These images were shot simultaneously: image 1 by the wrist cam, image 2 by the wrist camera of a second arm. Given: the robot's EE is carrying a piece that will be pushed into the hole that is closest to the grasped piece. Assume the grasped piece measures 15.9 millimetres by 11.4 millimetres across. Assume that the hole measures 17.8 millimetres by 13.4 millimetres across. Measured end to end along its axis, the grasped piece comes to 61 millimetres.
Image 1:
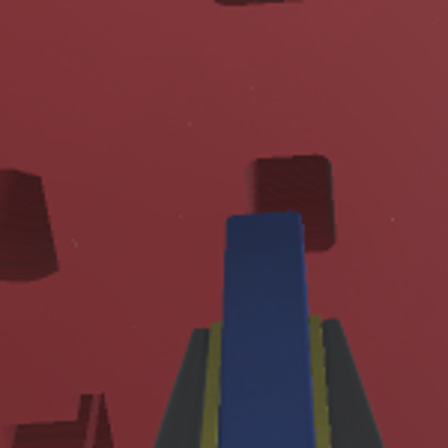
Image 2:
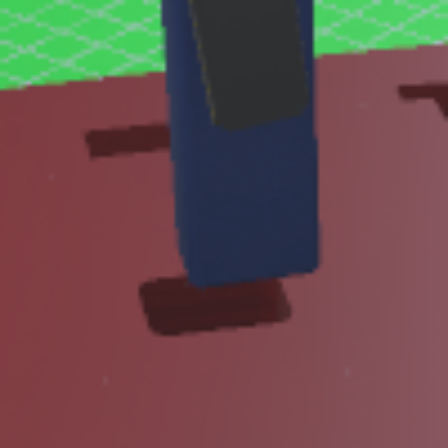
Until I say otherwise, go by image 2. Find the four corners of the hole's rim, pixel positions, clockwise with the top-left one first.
(134, 281), (274, 265), (296, 321), (152, 338)
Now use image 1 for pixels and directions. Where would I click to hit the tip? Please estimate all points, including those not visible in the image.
(267, 254)
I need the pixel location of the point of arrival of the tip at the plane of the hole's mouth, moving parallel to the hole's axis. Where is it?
(266, 227)
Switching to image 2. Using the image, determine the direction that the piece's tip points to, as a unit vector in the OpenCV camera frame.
[0.06, 0.75, 0.66]
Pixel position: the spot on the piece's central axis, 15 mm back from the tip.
(243, 152)
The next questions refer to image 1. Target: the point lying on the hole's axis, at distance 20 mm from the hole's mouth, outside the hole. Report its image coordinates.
(294, 278)
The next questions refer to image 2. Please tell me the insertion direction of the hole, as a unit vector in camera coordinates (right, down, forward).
[0.03, 0.75, 0.66]
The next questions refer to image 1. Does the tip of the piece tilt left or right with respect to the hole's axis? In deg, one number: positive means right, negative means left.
0
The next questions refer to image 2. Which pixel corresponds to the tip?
(248, 260)
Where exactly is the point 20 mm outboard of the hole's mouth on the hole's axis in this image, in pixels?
(210, 159)
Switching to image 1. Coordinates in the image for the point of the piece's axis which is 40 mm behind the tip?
(269, 422)
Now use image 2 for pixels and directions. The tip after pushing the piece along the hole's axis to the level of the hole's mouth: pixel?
(249, 315)
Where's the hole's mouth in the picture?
(214, 300)
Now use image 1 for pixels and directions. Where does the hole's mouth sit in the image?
(291, 206)
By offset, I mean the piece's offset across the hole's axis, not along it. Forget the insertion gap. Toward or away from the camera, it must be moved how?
Toward the camera
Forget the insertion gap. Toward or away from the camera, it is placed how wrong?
Too far away from the camera
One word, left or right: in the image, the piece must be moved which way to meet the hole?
right
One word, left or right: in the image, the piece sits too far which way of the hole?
left
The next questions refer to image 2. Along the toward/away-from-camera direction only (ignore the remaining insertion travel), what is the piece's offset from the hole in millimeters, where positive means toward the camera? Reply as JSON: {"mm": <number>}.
{"mm": 3.4}
